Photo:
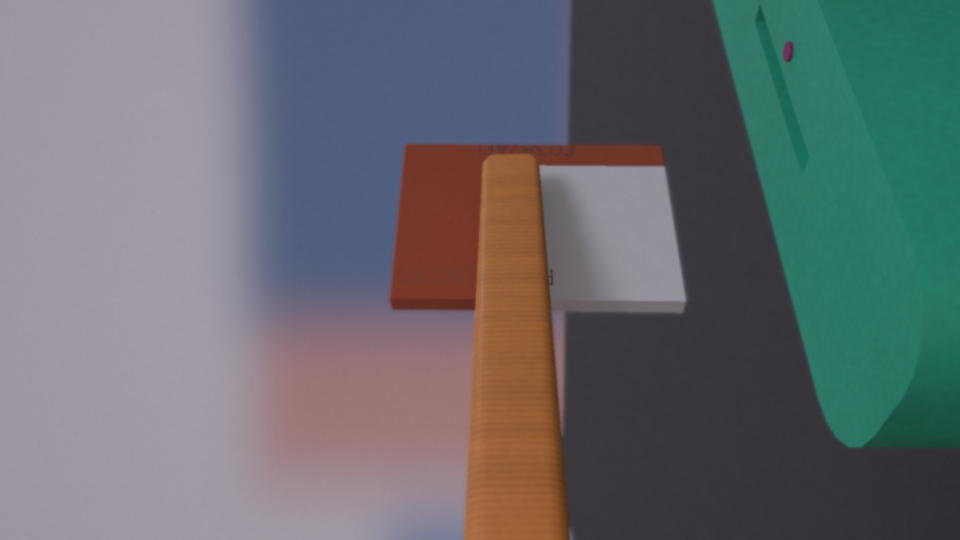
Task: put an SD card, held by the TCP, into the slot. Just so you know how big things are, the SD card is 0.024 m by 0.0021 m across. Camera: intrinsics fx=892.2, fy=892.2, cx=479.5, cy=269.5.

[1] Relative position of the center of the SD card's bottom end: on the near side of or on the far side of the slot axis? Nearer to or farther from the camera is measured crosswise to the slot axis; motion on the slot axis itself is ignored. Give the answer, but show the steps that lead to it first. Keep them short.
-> Leading end at (672, 224), slot at (779, 83)
Gap along the axis ≈ 8.5 mm
Pushed straight in, it lands at (745, 224)
Its miss has a component of 27.1 px to the far side
Scale that way ≈ 2.87 px/mm
Offset = 27.1 / 2.87 = 9.4 mm
=> Far side

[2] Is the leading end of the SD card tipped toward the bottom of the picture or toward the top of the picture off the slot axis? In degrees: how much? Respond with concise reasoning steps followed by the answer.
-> Leading end at (672, 224)
30 mm back along its center line: (415, 221)
If it were straight, that would be at (414, 221)
The difference has a component of 0.2 px toward the bottom of the picture
At about 8.57 px/mm, that's 0.2 / 8.57 = 0.0 mm
Its back end leans asin(0.0 / 30) = 0° that way
=> 0°

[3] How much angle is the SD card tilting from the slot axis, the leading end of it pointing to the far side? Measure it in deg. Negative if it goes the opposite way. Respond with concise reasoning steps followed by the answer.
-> Leading end at (672, 224)
30 mm back along its center line: (415, 221)
If it were straight, that would be at (414, 221)
The difference has a component of 0.5 px to the far side
At about 0.86 px/mm, that's 0.5 / 0.86 = 0.6 mm
Its back end leans asin(0.6 / 30) = 1° that way, so its leading end points to the near side
=> -1
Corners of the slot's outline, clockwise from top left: (760, 2), (809, 157), (801, 175), (754, 21)
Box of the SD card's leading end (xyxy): [659, 145, 687, 312]
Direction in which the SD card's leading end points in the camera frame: [1.00, 0.01, -0.01]
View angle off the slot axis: 72°
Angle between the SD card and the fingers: 90°
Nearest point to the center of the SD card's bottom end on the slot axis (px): (697, 82)
